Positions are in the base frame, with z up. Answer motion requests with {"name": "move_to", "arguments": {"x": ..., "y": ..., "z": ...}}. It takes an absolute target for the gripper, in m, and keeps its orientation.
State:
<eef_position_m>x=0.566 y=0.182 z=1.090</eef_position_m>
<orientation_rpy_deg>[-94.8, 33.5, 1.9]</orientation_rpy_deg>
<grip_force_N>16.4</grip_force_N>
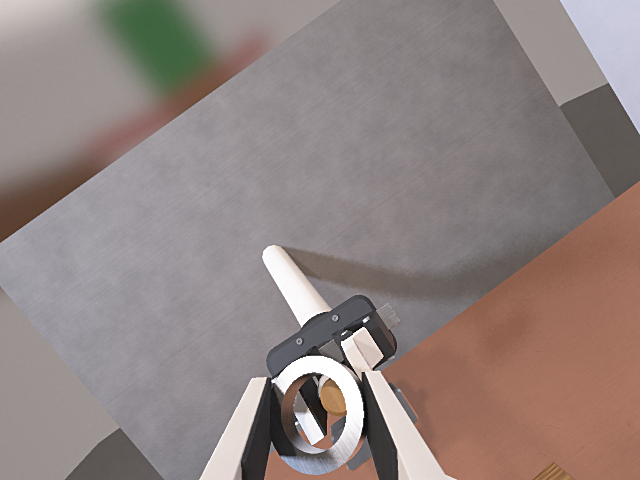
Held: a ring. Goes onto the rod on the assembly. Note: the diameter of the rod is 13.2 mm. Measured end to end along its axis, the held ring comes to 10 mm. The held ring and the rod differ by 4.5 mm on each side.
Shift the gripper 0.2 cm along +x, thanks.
{"name": "move_to", "arguments": {"x": 0.568, "y": 0.182, "z": 1.090}}
